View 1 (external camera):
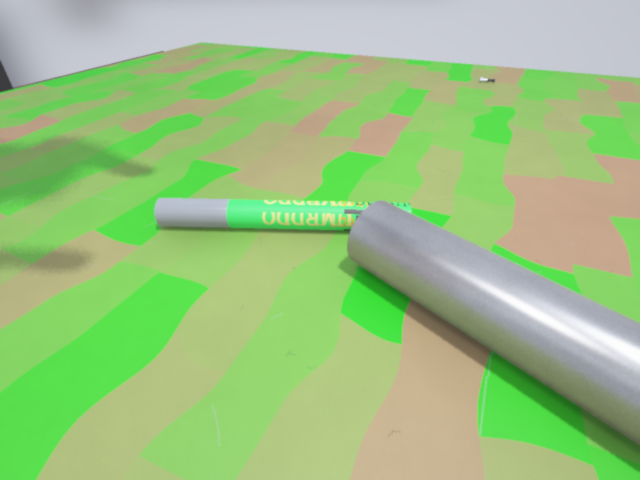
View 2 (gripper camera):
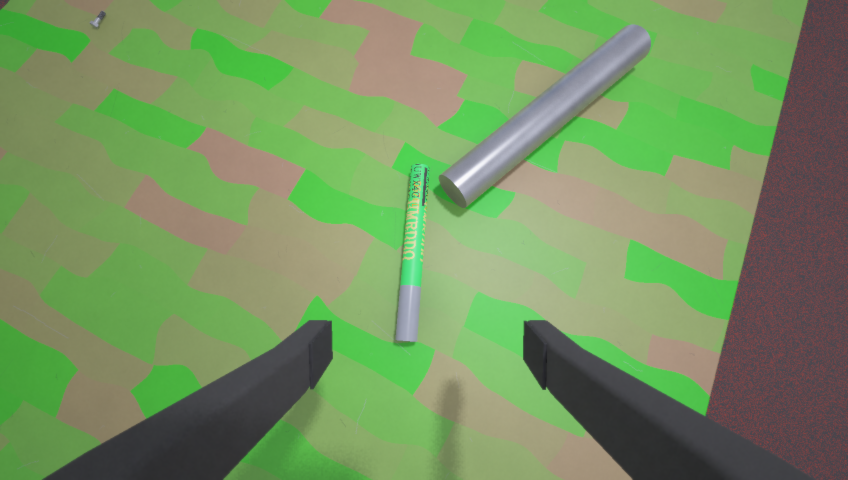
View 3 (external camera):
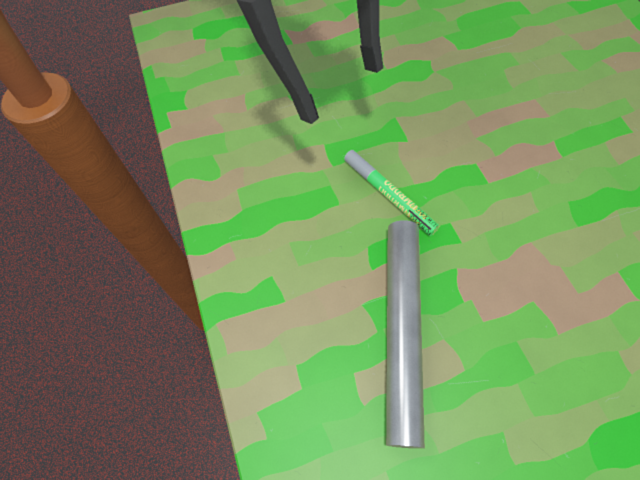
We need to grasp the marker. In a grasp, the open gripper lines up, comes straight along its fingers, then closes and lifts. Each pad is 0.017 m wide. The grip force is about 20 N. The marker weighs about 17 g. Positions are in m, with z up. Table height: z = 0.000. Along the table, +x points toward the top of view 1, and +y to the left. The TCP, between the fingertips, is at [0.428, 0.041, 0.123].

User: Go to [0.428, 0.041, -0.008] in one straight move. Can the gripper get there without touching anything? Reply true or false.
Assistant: false
